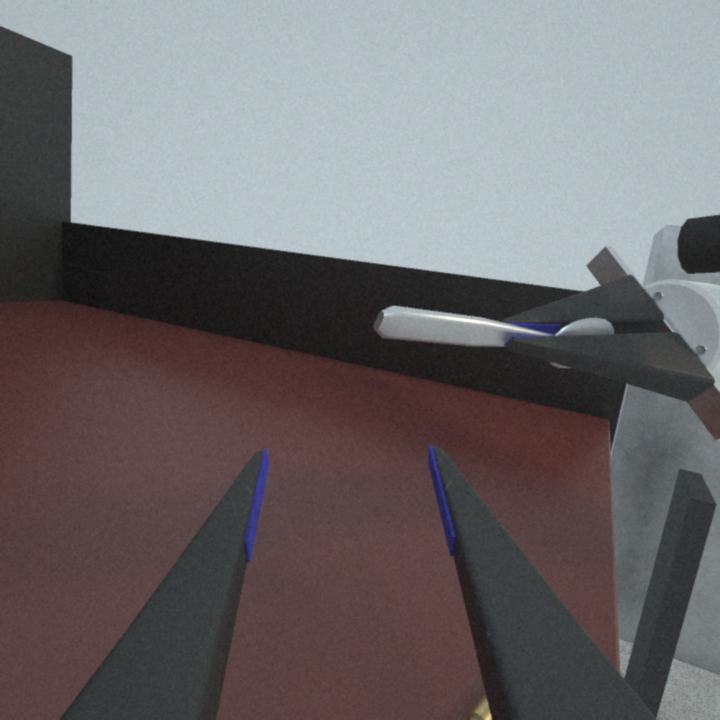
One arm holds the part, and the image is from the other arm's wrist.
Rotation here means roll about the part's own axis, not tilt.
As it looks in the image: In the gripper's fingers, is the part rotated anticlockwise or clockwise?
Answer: anticlockwise
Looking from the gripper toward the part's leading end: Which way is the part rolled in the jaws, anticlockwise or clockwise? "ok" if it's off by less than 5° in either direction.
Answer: clockwise
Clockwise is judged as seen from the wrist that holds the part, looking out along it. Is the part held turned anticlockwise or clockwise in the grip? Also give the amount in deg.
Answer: clockwise, 15.1°
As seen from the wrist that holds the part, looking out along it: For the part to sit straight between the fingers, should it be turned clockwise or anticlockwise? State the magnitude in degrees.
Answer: anticlockwise, 15.1°
